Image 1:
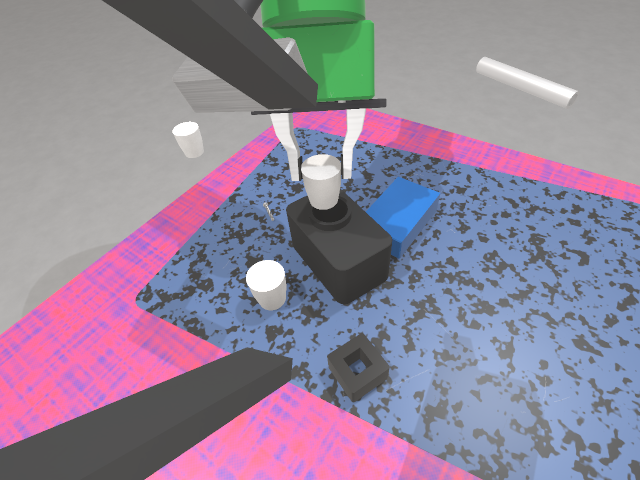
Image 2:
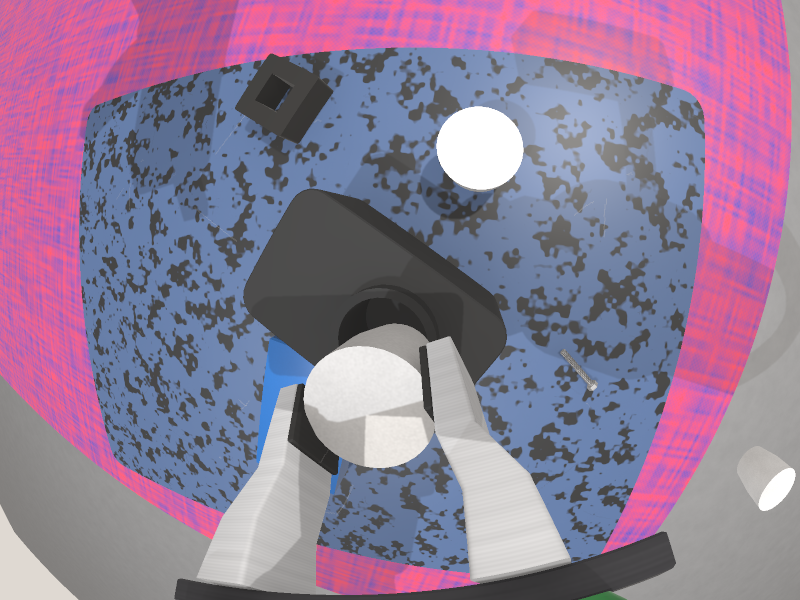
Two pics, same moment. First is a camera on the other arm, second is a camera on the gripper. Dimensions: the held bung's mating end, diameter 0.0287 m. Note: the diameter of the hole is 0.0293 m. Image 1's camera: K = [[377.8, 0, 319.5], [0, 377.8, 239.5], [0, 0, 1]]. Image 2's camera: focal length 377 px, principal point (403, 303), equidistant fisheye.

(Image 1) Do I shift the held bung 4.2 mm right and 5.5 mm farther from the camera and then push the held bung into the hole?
No. That move goes the wrong way. Move the held bung 4.2 mm right and 5.5 mm closer to the camera. Then slide it straight in.
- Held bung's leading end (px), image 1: (323, 199)
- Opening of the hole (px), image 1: (329, 209)
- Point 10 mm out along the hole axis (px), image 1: (329, 200)
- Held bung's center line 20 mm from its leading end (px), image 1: (322, 180)
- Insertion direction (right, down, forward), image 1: [0.07, 0.65, 0.75]
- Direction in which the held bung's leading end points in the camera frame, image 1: [0.07, 0.65, 0.75]
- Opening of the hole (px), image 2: (381, 343)
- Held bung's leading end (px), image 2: (397, 360)
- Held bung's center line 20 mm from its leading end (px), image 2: (381, 387)
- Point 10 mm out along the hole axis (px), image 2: (373, 353)
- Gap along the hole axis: 6.2 mm
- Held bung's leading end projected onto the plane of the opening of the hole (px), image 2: (400, 354)
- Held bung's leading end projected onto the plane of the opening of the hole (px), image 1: (324, 205)

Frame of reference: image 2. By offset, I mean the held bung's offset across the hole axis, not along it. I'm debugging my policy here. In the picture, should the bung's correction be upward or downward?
Upward

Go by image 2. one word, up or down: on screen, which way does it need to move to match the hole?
up
